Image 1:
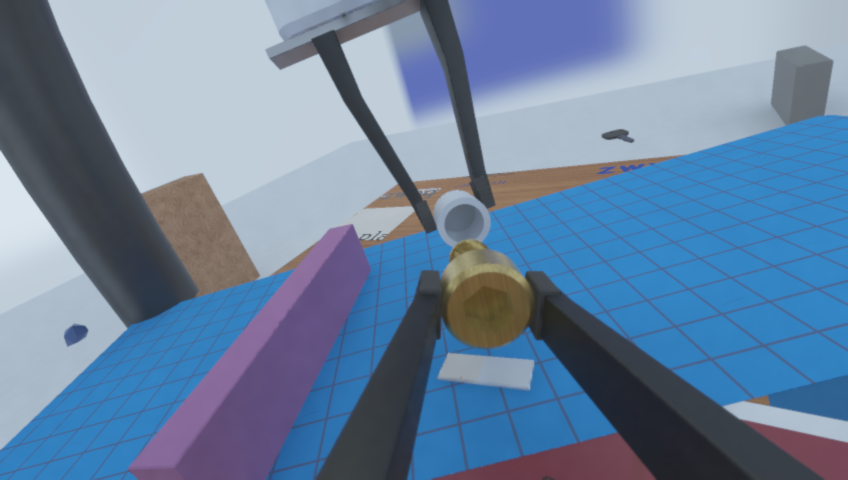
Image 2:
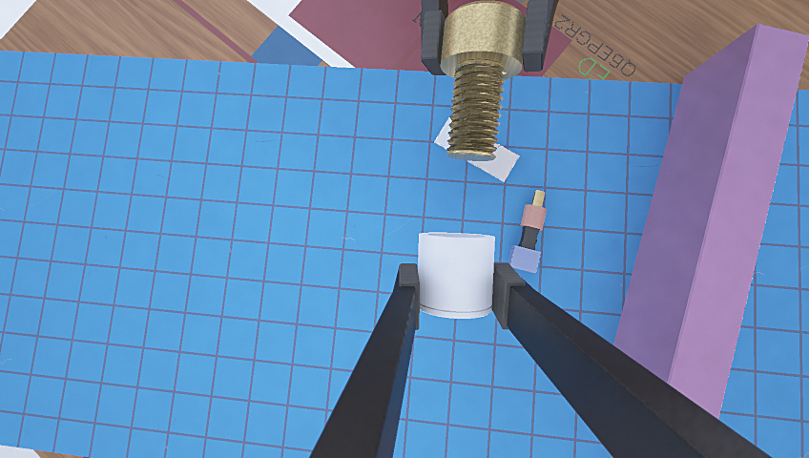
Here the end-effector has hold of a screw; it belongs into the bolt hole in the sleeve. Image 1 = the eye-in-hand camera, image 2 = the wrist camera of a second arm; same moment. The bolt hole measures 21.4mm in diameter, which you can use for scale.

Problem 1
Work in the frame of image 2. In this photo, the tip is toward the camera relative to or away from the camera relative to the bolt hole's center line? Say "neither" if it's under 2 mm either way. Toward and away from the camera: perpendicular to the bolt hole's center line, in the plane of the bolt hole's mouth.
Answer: away
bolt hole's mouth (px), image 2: (456, 235)
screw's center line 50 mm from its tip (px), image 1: (487, 307)

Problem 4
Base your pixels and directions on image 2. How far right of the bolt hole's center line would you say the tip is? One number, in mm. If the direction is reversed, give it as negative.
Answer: 4

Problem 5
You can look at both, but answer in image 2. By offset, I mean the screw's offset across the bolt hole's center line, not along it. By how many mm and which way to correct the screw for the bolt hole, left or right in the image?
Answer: 4 mm left
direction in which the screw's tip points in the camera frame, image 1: [0.00, -0.27, 0.96]
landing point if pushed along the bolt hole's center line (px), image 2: (467, 234)

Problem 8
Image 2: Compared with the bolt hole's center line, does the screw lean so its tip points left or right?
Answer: left
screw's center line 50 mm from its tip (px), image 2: (484, 26)
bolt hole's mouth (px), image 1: (464, 223)
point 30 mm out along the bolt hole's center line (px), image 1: (475, 238)
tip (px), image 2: (470, 157)
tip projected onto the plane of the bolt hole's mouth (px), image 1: (459, 241)
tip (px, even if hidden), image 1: (469, 258)
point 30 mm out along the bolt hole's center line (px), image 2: (459, 154)
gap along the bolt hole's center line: 30 mm

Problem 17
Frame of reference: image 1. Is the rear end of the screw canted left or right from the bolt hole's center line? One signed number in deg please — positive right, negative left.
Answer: -4

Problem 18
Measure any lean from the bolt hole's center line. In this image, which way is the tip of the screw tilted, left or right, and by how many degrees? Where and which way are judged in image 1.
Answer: Right, 4 degrees
